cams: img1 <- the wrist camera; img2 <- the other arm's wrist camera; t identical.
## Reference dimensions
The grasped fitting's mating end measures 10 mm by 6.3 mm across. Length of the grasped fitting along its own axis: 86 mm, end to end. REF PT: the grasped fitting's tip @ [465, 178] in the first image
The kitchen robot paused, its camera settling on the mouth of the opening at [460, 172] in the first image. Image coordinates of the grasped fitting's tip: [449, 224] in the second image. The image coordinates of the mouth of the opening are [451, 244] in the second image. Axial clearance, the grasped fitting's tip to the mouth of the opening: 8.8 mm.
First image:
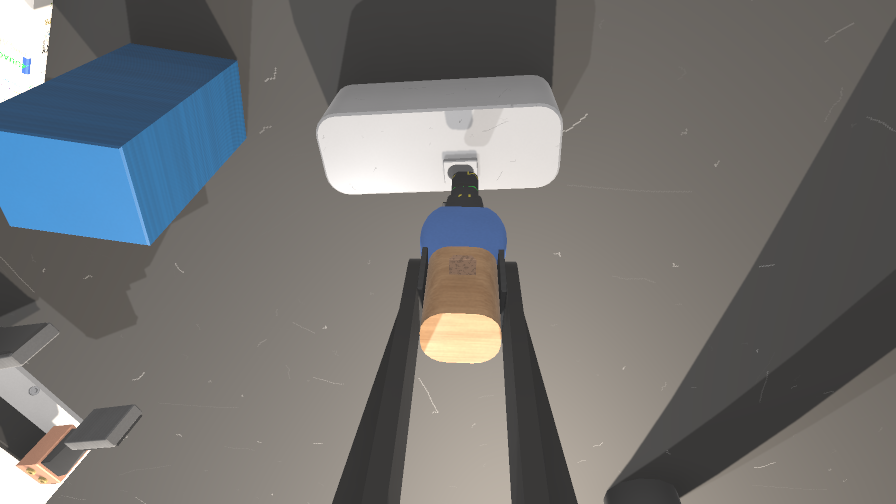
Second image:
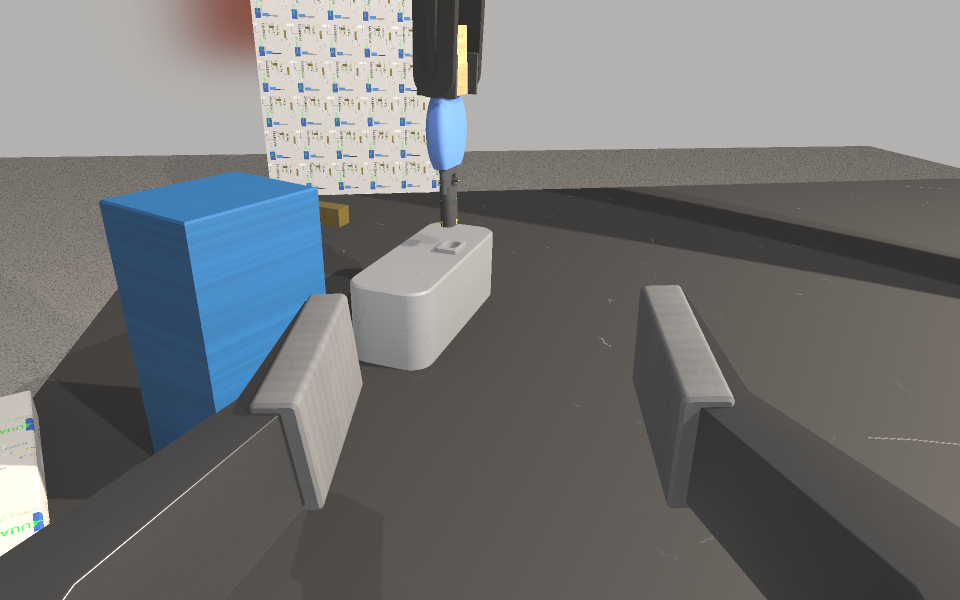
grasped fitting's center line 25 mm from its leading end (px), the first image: [464, 211]
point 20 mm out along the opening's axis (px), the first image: [459, 198]
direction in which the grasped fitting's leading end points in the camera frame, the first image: [0.04, -0.58, 0.82]
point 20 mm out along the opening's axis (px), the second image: [451, 202]
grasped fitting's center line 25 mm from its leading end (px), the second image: [447, 171]
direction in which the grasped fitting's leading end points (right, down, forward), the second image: [0.01, 0.92, 0.39]
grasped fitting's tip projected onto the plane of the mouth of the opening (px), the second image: [449, 242]
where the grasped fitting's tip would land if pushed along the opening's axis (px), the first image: [465, 168]

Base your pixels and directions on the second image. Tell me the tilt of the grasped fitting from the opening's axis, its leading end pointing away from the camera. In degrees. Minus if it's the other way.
-1

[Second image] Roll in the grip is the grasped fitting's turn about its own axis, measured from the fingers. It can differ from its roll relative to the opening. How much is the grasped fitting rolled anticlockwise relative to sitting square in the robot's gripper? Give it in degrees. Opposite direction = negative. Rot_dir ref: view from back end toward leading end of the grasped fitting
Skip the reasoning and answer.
0

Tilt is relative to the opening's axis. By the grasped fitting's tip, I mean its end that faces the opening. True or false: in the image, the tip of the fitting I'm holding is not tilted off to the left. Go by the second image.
True

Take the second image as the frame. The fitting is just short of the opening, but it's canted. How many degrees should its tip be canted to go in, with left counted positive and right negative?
+2°

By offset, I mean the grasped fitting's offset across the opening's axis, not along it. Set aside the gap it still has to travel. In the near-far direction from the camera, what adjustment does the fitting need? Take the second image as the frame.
Move it nearer the camera.
